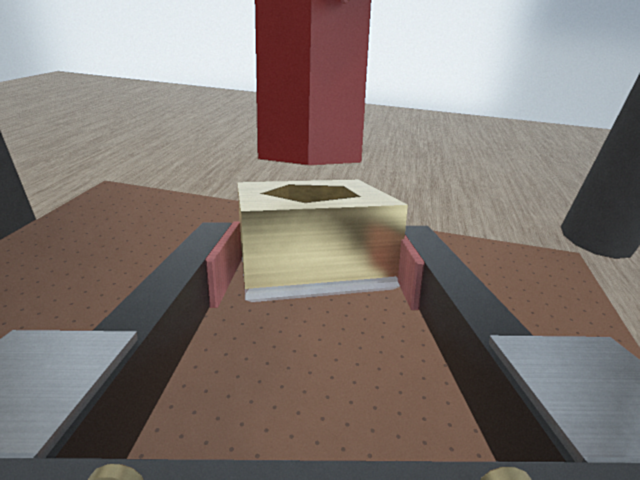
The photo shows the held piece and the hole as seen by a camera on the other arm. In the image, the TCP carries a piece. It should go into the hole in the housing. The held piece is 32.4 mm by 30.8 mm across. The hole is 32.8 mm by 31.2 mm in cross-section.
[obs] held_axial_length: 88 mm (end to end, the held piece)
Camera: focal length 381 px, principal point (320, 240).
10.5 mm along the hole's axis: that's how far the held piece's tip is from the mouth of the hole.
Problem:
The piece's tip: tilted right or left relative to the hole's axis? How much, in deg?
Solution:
Left, 1°

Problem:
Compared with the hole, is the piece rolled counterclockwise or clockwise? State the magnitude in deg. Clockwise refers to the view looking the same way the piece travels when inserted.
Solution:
Counterclockwise, 5°

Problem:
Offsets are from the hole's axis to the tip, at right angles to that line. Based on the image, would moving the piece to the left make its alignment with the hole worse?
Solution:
Yes

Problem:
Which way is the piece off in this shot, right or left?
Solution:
It's off to the left.

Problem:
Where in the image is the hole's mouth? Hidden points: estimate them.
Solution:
(311, 192)

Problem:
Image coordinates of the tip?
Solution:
(310, 159)

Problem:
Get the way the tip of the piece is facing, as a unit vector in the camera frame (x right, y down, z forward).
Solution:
[-0.03, 0.95, 0.31]

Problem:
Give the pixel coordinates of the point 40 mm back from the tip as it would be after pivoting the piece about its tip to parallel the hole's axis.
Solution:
(310, 19)

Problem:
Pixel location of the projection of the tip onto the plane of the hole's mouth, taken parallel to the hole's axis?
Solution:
(309, 191)

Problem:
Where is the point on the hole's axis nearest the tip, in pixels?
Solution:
(312, 159)
